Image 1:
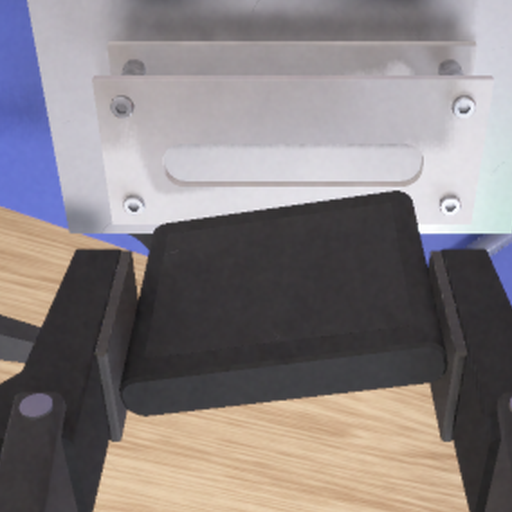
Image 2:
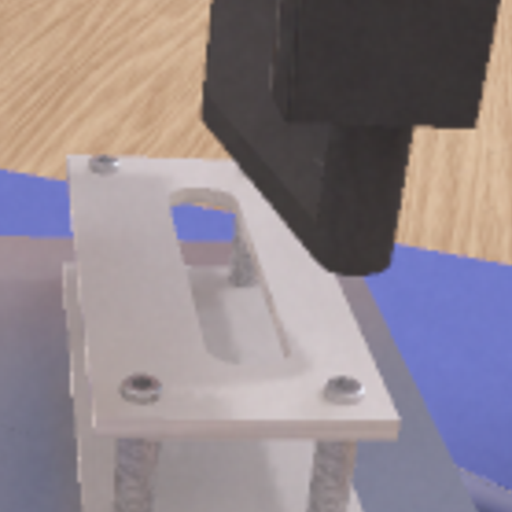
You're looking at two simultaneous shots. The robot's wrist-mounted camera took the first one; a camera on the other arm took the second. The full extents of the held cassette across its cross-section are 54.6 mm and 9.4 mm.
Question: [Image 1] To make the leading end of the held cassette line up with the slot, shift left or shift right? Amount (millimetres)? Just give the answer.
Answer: Right, 2.6 mm
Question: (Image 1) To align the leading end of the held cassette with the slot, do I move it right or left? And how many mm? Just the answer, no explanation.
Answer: Right, 2.6 mm
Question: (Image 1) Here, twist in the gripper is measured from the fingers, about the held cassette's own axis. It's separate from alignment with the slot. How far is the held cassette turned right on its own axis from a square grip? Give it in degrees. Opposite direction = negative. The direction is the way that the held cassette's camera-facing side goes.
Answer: -10
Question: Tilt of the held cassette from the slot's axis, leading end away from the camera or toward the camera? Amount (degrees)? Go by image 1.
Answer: Toward, 1 degree
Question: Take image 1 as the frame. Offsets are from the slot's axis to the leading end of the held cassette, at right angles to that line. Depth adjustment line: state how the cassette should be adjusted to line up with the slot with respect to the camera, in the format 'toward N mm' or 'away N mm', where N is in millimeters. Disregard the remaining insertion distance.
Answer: toward 6.8 mm
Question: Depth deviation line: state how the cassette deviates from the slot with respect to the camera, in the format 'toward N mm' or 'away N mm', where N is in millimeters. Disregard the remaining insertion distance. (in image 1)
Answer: away 6.8 mm
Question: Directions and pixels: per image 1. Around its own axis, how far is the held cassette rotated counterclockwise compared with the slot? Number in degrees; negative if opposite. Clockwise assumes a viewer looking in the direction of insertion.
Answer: 10
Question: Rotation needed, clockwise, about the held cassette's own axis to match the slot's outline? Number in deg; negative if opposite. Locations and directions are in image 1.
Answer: 10
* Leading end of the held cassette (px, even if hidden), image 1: (281, 224)
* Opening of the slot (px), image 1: (293, 165)
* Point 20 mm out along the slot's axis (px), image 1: (294, 215)
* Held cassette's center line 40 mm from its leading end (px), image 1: (281, 353)
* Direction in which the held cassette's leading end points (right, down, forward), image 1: [0.00, -0.62, 0.78]
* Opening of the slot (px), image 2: (223, 266)
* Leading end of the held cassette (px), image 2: (285, 187)
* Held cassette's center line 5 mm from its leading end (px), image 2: (290, 151)
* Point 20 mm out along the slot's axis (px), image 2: (236, 123)
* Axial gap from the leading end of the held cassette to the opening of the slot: 12.5 mm
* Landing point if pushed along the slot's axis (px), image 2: (276, 275)
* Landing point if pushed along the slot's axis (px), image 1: (281, 193)
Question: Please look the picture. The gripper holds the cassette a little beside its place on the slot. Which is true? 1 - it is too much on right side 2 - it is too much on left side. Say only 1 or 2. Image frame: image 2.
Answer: 1
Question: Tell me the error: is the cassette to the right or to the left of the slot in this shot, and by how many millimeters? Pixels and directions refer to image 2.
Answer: To the right, 7.2 millimeters
